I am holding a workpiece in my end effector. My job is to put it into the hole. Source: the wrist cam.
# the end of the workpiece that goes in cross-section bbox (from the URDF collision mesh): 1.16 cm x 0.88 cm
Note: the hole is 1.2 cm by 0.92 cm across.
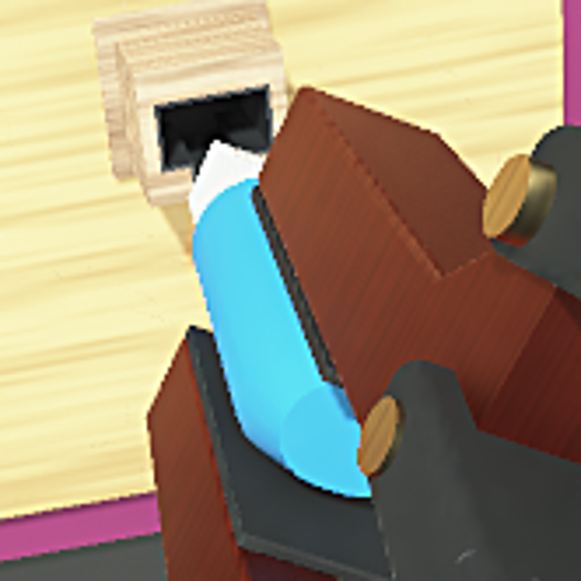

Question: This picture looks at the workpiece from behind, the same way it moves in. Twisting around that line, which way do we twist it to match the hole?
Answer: Counterclockwise.

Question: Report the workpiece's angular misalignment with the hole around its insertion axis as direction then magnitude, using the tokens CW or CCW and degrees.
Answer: CW 29

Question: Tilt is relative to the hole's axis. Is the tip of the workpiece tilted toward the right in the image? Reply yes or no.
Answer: yes

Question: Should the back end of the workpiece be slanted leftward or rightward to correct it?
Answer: It should be slanted rightward.

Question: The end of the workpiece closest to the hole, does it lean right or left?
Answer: It leans right.
